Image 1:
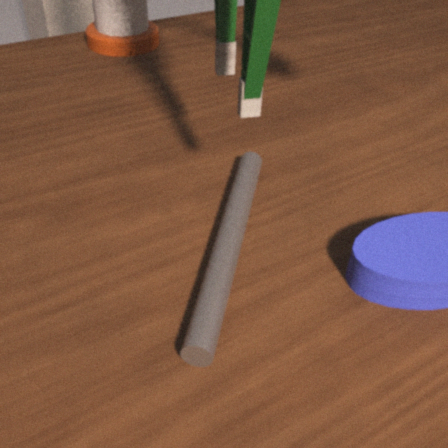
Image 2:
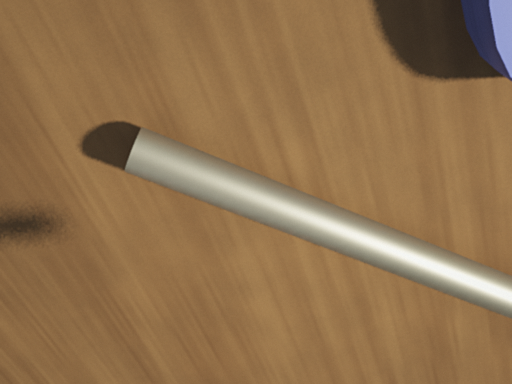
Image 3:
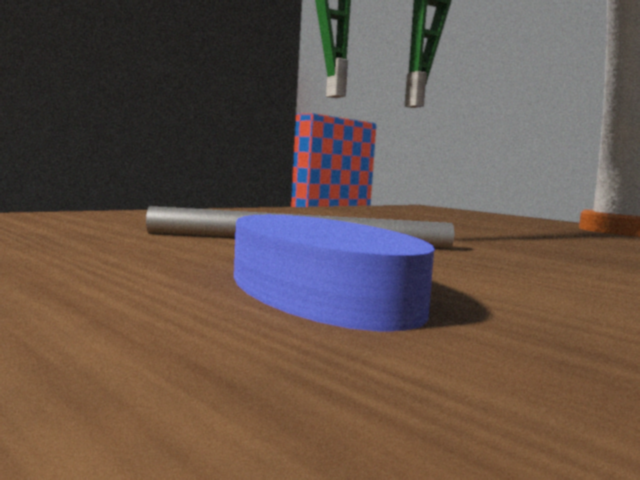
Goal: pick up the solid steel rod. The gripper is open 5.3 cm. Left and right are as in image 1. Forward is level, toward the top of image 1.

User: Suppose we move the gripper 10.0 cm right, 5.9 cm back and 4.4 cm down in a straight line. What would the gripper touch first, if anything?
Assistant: Nothing
